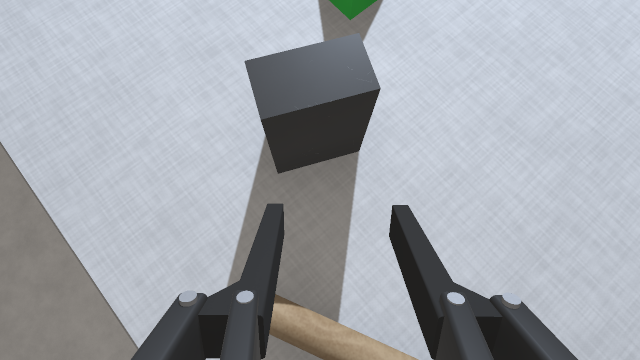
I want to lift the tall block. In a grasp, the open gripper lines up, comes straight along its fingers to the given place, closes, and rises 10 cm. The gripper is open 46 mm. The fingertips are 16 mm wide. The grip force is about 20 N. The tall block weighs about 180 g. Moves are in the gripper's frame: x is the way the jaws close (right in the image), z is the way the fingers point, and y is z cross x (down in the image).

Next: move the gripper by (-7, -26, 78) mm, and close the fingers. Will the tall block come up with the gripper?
No

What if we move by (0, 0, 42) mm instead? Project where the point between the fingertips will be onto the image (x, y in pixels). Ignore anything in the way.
(333, 181)

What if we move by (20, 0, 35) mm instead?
(372, 187)
